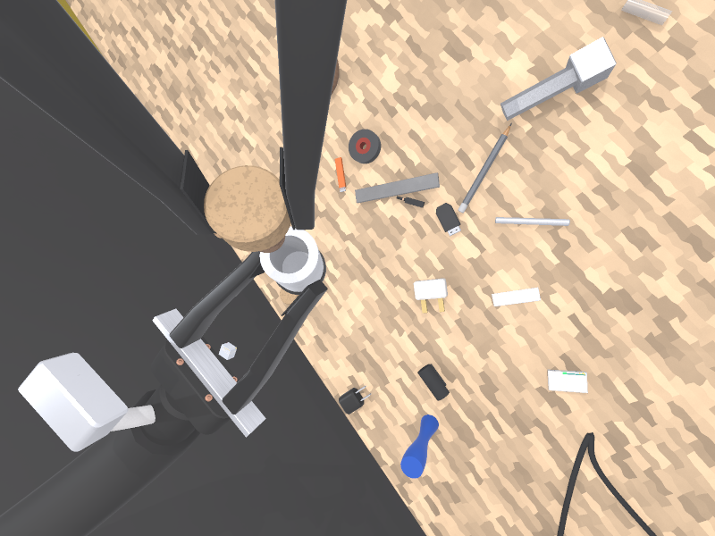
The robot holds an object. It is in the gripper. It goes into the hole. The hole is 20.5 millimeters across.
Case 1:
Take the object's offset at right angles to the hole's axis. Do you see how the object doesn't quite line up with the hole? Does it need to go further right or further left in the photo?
It needs to go further right.
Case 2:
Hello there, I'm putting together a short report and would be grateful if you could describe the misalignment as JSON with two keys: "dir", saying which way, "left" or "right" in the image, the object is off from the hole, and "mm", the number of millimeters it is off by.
{"dir": "left", "mm": 4.6}
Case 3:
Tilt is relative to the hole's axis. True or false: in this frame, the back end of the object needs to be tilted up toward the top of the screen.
False
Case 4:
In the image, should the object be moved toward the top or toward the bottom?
Bottom
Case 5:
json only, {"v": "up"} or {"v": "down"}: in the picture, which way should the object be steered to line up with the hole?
{"v": "down"}
